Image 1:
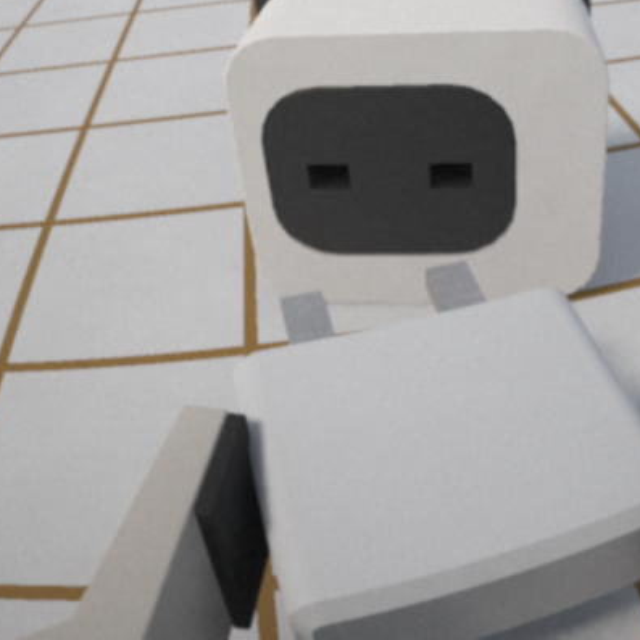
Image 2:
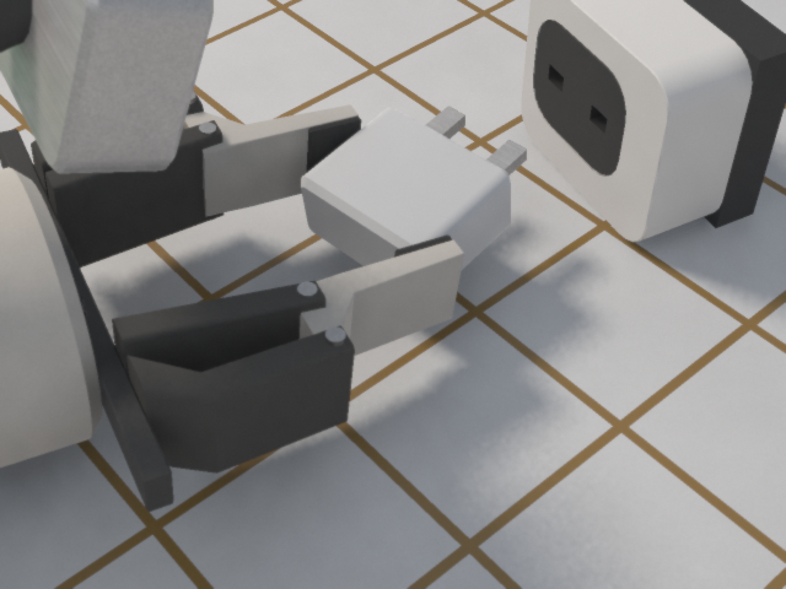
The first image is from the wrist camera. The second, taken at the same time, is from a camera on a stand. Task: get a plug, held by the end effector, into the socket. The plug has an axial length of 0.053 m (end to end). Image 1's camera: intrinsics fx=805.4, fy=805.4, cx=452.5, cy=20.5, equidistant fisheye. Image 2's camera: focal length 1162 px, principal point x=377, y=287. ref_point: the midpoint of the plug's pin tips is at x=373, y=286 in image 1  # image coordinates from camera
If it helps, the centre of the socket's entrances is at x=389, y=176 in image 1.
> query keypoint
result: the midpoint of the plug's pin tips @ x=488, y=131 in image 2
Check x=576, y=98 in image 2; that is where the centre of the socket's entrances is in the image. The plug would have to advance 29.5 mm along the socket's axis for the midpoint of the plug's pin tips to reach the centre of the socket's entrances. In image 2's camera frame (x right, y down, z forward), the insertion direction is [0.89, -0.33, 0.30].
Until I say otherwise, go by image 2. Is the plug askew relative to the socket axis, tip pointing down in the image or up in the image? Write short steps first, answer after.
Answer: Tip at x=488, y=131
50 mm back along its center line: x=366, y=237
If it were straight, that would be at x=326, y=185
The difference has a component of 60.7 px down in the image
At about 3.78 px/mm, that's 60.7 / 3.78 = 16.1 mm
Its back end leans asin(16.1 / 50) = 19° that way, so its tip points up in the image
Final answer: up
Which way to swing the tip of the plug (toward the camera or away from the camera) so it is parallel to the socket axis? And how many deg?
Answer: toward, 10°
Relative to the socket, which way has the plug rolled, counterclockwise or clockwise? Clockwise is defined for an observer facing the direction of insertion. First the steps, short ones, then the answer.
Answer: Across its tip, its midline runs from x=449, y=110 to x=528, y=153
Matched to the socket, that would run from x=449, y=111 to x=528, y=152
So it's rolled about 2° clockwise
Final answer: clockwise
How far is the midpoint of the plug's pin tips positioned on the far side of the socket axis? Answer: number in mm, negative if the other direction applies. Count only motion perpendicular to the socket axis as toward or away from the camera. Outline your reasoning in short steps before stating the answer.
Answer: Image 2: tip at x=488, y=131, socket at x=576, y=98
Image 1: tip at x=373, y=286, socket at x=389, y=176
Let g be the gap along the axis, d the offset away from image 2's camera, and s the offset downward in image 2
s ≈ 0.9 mm
In image 2 it looks 25.9 mm out along the axis: 0.87 g + 0.49 d = 25.9
In image 1 it looks 0.5 mm across the axis (right is positive): -0.56 d + 0.83 s = 0.5
Solving: g = 29.5 mm, d = 0.4 mm
Final answer: 0.4
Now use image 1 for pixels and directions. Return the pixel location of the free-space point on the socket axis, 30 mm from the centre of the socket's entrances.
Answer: x=370, y=283
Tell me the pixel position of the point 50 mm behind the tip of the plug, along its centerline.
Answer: x=495, y=584
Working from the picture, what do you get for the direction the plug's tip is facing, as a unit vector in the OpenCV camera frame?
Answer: [-0.33, -0.44, 0.84]
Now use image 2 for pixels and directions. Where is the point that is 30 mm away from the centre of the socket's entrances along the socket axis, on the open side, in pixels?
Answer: x=486, y=128
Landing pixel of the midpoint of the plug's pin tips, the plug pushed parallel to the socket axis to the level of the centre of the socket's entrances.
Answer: x=576, y=101
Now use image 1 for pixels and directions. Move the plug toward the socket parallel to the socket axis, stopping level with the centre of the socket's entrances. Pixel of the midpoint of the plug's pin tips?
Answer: x=391, y=181
